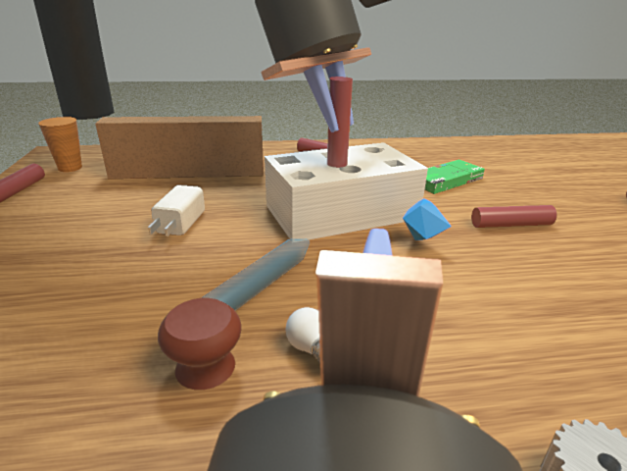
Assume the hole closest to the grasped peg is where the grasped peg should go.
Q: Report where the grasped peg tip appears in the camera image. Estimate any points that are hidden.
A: (337, 163)
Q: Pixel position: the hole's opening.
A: (350, 169)
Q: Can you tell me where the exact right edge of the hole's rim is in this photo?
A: (361, 169)
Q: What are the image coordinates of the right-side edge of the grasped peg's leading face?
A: (347, 164)
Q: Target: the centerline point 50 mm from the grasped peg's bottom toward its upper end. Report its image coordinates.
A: (340, 98)
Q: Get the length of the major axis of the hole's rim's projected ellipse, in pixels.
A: 22 px
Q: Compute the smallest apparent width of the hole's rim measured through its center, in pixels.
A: 8 px
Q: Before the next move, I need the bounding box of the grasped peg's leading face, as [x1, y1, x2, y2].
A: [326, 160, 347, 167]
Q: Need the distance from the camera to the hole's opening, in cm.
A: 34.4 cm
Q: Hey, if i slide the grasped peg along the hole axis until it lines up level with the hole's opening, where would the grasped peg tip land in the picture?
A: (337, 165)
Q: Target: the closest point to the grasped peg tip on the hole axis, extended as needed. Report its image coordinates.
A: (350, 167)
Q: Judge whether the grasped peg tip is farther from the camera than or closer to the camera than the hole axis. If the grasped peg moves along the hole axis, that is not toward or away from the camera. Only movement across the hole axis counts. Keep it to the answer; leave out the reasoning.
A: Farther
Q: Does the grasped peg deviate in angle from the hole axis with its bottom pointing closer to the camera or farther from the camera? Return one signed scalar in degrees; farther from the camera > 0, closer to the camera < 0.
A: 0
